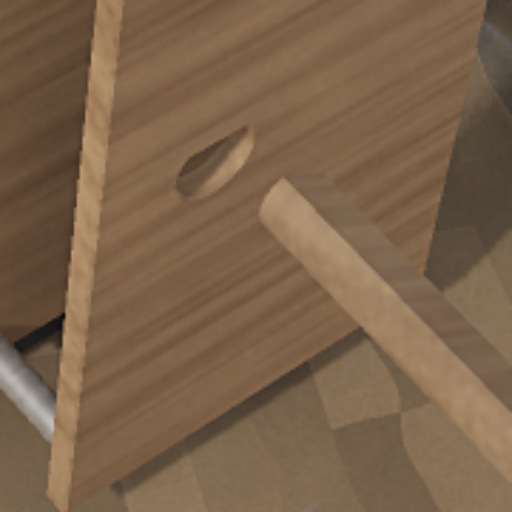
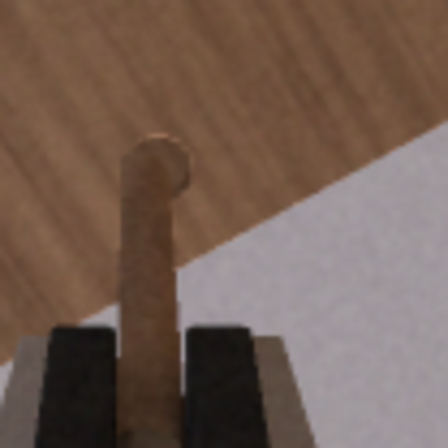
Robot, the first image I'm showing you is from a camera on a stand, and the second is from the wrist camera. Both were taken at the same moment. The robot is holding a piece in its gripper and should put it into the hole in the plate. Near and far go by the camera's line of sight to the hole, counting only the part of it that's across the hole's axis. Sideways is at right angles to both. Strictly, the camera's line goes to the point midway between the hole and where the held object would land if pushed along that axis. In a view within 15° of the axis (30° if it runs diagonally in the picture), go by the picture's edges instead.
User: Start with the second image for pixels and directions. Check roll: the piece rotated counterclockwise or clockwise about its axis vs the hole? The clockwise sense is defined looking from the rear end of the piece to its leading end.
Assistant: Clockwise
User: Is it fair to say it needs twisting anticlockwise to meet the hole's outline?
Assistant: Yes
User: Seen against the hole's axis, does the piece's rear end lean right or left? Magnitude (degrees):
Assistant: Right, 1 degree
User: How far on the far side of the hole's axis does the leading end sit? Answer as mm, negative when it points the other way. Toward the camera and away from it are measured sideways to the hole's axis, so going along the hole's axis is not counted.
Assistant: -1.9
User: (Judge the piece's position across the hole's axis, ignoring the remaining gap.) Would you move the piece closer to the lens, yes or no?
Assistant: No
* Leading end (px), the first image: x=292, y=193
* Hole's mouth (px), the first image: x=215, y=162
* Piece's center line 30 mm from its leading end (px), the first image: x=456, y=363
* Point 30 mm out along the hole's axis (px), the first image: x=379, y=326
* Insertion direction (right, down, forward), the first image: [-0.65, -0.60, 0.46]
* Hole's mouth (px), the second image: x=158, y=169
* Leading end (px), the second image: x=138, y=180
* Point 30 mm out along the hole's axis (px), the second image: x=160, y=242
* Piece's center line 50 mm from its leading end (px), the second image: x=141, y=333
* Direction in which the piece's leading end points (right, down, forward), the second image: [0.04, -0.34, 0.94]
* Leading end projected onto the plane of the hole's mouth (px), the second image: x=139, y=159
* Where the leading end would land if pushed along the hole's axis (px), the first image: x=238, y=140
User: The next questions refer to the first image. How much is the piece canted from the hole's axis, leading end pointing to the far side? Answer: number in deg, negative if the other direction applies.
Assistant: 1
